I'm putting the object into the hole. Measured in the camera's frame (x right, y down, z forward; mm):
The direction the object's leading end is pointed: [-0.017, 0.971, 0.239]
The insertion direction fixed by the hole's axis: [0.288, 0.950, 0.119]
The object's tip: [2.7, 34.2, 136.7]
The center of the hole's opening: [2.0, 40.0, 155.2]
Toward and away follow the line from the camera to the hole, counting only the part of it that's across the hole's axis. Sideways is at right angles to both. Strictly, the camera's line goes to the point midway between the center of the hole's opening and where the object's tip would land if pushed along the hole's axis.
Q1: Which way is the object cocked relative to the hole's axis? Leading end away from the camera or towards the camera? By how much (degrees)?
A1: away, 8.8°
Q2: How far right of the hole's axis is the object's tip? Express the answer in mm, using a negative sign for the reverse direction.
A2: 1.2
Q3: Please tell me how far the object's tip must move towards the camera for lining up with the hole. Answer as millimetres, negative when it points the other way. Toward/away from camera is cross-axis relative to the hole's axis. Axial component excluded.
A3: -17.8
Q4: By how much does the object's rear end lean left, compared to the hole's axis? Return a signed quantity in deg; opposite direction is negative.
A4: -16.9
